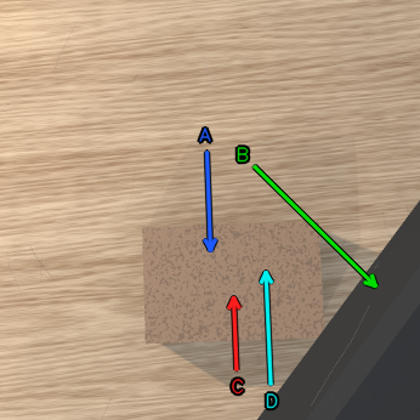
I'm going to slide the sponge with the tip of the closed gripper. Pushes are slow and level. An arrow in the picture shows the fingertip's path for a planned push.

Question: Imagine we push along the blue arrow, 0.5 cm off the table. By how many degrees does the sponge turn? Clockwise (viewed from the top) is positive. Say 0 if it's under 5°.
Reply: -12
